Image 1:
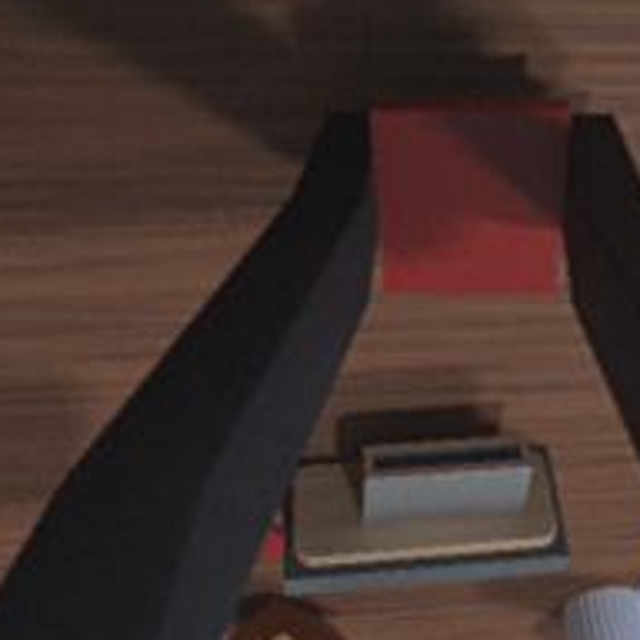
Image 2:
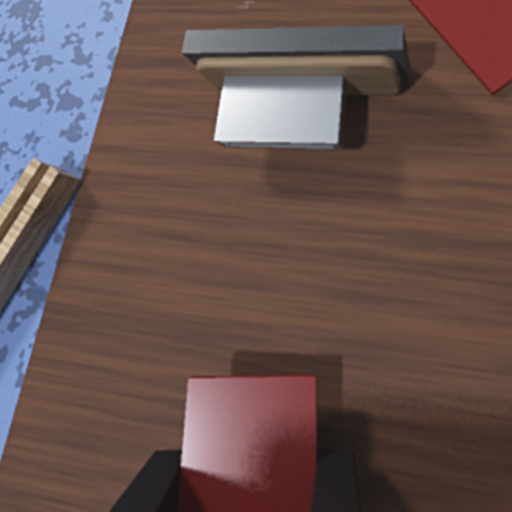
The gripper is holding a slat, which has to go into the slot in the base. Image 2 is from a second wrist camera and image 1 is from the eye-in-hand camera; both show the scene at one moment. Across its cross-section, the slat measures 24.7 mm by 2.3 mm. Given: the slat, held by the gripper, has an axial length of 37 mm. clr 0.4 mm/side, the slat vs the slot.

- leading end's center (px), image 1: (470, 288)
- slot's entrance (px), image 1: (448, 456)
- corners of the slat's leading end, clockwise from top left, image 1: (385, 281), (555, 282), (555, 295), (384, 294)
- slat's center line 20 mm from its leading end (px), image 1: (470, 196)
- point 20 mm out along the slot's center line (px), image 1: (457, 390)
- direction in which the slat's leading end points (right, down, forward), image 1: [0.00, 0.71, 0.71]
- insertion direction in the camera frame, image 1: [-0.09, 0.71, 0.70]
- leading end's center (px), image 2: (253, 375)
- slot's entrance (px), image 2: (278, 145)
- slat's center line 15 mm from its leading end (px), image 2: (249, 468)
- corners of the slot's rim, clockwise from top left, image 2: (222, 142), (332, 144), (335, 148), (228, 146)
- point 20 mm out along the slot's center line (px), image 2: (267, 237)
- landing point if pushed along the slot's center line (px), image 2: (280, 145)
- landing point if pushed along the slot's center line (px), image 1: (445, 455)
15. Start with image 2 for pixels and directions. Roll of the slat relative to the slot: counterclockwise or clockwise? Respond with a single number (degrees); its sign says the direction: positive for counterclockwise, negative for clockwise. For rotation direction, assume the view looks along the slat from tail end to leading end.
-7.8
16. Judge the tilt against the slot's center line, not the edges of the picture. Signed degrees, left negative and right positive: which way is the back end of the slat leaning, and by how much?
+4.9°
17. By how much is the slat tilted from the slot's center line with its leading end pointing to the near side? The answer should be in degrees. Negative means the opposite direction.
-1.6
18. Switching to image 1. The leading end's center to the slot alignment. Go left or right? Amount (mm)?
right, 0.4 mm
